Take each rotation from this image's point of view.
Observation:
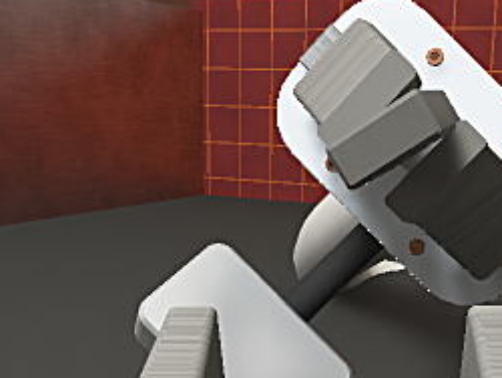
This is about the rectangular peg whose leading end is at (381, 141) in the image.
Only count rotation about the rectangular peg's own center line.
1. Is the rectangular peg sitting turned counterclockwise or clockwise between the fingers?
Clockwise

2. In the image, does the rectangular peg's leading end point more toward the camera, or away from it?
Toward
